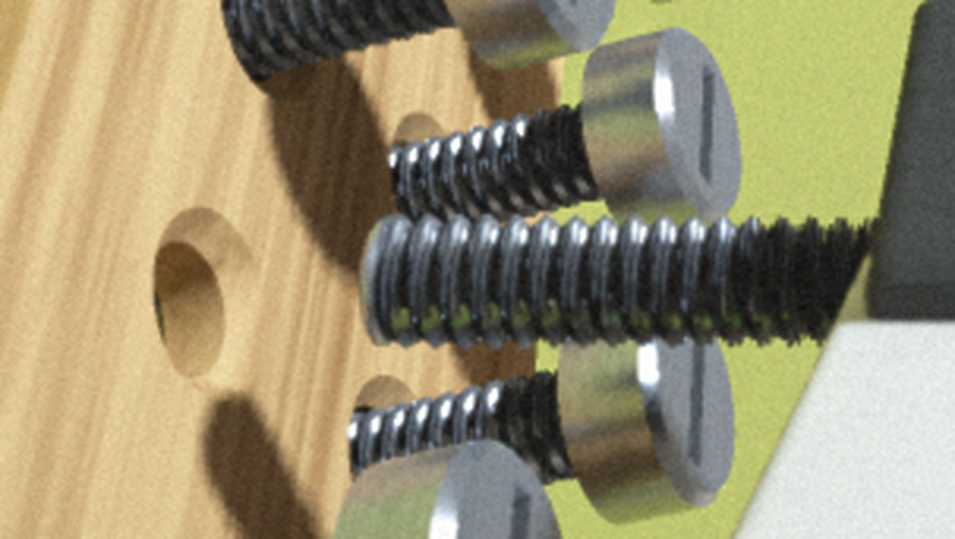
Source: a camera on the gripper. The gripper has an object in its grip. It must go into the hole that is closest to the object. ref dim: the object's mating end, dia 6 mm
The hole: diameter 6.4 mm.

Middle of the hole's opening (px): (211, 302)
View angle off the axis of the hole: 59 degrees
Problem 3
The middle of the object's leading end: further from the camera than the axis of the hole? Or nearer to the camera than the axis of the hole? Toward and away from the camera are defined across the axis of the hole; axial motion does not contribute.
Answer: Nearer
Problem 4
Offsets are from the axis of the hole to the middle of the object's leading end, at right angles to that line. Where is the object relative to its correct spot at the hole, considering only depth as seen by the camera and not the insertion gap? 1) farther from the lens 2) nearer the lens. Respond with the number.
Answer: 2
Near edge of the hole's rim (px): (172, 311)
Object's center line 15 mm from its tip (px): (714, 281)
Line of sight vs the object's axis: 71 degrees
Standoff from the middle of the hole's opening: 1.00 cm
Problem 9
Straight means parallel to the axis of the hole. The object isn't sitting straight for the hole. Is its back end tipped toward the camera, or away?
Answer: Away
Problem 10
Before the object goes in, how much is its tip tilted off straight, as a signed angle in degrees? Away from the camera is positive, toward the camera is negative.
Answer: -8°
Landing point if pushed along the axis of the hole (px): (176, 329)
